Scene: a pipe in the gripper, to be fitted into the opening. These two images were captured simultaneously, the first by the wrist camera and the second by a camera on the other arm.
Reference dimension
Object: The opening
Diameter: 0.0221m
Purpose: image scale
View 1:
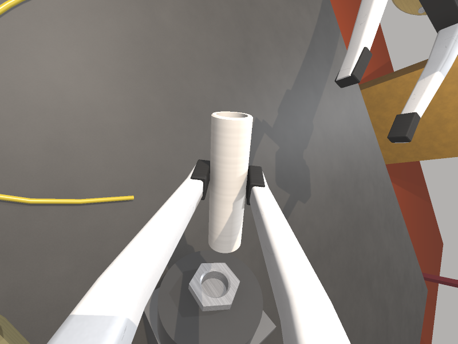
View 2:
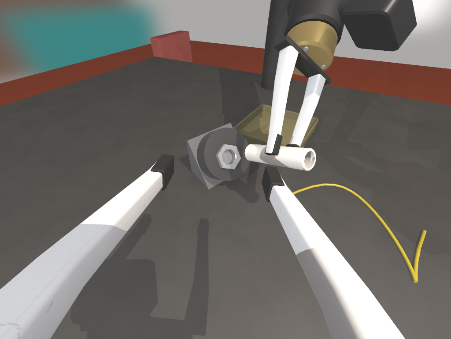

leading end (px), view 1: (224, 241)
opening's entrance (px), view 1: (215, 282)
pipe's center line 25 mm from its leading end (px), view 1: (226, 209)
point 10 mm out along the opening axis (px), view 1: (217, 274)
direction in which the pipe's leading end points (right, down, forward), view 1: [-0.07, 0.92, 0.39]
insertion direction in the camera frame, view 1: [-0.19, 0.86, 0.48]
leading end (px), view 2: (251, 152)
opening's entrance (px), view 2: (229, 156)
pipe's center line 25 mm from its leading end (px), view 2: (265, 154)
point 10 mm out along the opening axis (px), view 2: (233, 156)
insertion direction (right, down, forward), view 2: [-0.48, -0.01, 0.88]
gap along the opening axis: 52 mm
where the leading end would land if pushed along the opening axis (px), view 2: (230, 154)
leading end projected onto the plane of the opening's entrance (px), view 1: (213, 287)

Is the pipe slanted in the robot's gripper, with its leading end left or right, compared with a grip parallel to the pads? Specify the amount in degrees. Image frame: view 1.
2.8° right

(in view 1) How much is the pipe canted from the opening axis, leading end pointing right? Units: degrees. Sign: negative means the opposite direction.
+7.7

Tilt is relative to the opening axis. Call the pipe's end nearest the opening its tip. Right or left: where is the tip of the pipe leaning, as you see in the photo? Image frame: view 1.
right

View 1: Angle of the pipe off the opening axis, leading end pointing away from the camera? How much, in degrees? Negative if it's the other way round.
-5.1

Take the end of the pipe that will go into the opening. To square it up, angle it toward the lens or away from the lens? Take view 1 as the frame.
Away from the lens

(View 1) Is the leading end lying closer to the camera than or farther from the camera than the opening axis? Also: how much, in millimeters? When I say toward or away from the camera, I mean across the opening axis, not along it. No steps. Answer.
4 mm closer

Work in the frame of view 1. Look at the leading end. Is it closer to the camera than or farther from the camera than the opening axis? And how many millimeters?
4 mm closer

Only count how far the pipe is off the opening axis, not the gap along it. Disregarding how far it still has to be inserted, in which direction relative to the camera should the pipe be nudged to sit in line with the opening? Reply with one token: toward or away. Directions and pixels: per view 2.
toward

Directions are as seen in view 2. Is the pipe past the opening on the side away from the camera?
Yes

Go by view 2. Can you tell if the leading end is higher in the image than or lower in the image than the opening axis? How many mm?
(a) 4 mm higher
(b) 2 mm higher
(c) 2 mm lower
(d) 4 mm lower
a
